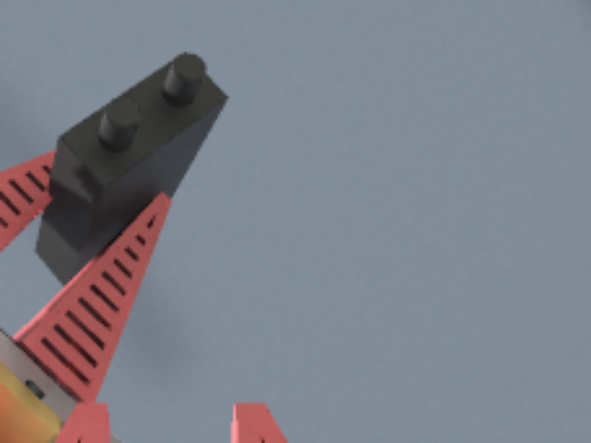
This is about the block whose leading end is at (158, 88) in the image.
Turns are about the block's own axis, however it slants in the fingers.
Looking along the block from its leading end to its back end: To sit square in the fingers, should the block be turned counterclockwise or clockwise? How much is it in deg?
Counterclockwise, 9°
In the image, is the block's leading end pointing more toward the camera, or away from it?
Toward
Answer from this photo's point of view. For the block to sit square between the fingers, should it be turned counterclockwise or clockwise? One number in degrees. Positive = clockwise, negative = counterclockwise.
-9
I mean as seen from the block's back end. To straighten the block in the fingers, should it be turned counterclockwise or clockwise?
Clockwise
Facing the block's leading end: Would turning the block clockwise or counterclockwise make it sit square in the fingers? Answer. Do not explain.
Counterclockwise
